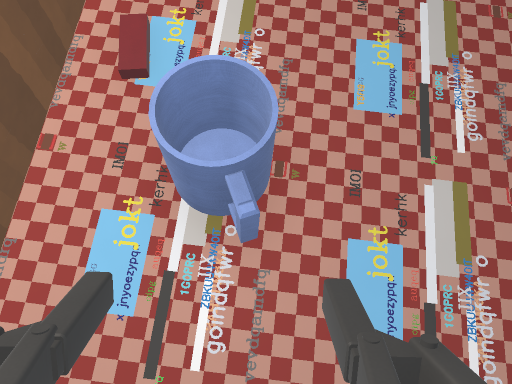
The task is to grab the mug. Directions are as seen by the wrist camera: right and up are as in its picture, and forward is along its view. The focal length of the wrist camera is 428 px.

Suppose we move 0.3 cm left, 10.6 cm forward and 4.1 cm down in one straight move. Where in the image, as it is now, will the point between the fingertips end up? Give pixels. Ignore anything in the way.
(229, 318)

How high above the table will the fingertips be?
3.9 cm

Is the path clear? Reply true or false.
true

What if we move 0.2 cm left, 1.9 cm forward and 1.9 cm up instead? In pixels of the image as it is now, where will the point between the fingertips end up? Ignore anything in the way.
(217, 232)
